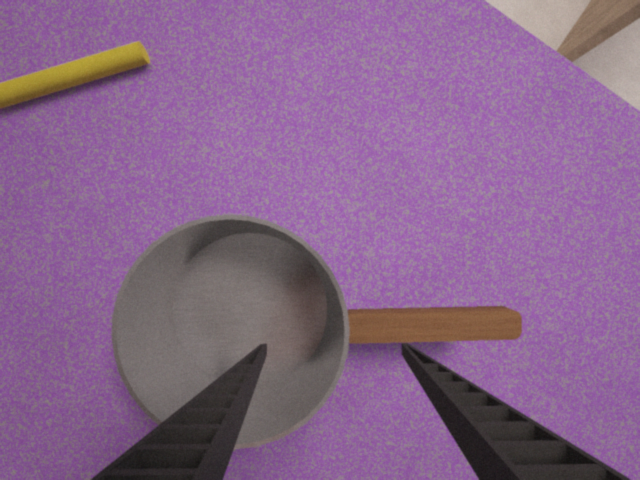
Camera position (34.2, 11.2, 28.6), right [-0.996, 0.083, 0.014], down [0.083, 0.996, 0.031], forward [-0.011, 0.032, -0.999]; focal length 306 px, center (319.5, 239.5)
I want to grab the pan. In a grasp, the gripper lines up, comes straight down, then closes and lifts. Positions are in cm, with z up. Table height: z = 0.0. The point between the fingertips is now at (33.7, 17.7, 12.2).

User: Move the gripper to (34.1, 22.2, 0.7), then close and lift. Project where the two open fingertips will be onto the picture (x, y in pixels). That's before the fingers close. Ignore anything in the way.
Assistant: (287, 349) and (366, 349)

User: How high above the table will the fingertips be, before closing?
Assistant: 0.7 cm

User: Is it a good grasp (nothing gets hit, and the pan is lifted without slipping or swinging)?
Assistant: No.

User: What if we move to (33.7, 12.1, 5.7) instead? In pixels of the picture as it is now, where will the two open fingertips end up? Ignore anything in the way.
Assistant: (274, 241) and (371, 241)

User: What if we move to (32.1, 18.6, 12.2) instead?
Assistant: (297, 363) and (431, 363)

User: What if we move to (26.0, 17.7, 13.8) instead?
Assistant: (419, 348) and (566, 347)

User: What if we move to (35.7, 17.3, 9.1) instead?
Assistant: (243, 327) and (357, 327)
